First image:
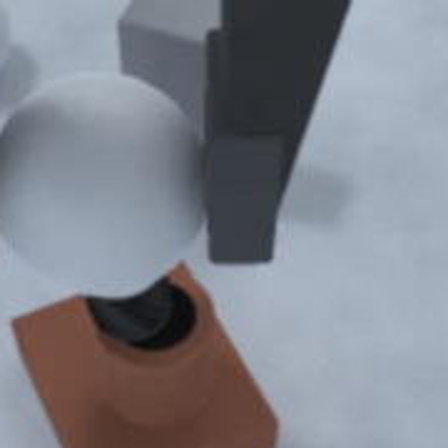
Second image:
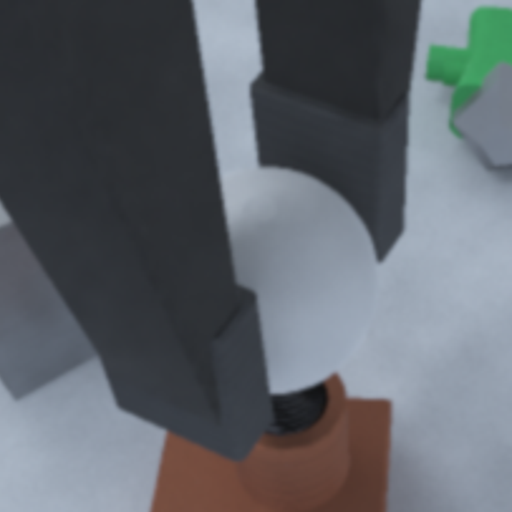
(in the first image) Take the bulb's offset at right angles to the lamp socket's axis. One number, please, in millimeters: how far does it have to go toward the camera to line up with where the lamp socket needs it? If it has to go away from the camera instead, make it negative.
-1.4 mm

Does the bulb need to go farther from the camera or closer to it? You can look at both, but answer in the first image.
Farther from the camera, by 1.4 mm.

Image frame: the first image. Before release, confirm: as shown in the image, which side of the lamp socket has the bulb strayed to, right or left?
Left

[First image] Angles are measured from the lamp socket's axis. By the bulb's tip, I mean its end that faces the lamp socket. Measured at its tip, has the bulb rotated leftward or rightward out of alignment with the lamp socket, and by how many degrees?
Rightward, 5°

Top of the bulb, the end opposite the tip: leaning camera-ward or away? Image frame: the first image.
Camera-ward

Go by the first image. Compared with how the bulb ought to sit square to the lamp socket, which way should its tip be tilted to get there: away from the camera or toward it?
Toward it
